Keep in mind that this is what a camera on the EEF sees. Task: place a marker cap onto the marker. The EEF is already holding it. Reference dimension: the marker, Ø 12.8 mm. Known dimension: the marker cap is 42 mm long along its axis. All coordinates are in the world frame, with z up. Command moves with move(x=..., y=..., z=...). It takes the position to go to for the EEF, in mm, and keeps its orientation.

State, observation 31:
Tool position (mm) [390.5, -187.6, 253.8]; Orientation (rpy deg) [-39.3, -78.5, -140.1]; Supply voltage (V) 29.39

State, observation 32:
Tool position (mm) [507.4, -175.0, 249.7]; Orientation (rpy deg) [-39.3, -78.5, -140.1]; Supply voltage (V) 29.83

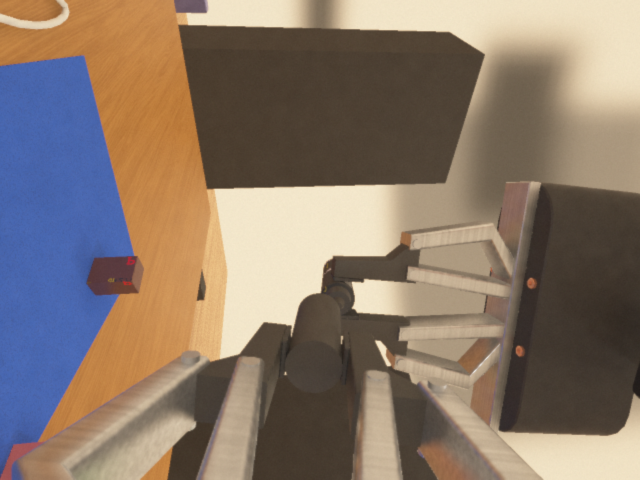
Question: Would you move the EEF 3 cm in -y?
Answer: move(x=507.4, y=-205.0, z=249.7)
